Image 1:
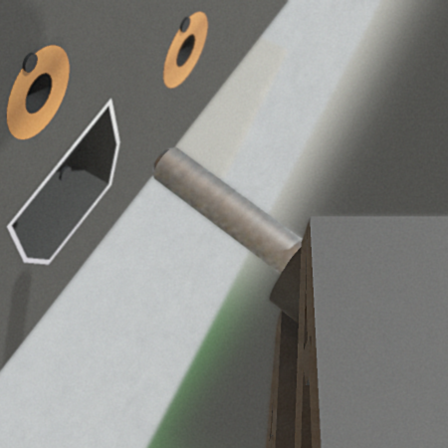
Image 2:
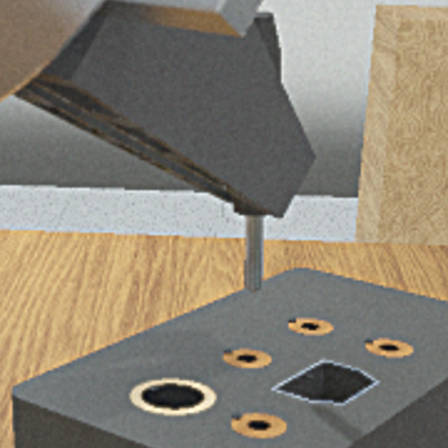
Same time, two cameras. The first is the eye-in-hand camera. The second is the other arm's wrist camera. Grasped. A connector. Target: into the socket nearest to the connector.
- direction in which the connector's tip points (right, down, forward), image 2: [0.01, 0.85, 0.52]
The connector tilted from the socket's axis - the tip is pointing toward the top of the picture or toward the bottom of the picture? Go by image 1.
up
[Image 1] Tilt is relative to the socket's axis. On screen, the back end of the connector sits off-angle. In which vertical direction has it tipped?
Down
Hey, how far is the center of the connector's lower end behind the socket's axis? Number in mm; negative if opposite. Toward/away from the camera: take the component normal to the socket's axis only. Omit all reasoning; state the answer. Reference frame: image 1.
+0.6
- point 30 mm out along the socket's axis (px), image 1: (276, 222)
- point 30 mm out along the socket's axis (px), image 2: (254, 224)
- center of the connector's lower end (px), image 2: (253, 288)
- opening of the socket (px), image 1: (38, 93)
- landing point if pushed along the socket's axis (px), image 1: (40, 94)
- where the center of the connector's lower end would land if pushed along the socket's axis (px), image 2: (249, 358)
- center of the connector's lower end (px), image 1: (161, 160)
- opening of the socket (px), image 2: (247, 358)
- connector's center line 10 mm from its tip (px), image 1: (236, 216)
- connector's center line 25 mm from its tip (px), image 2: (255, 175)
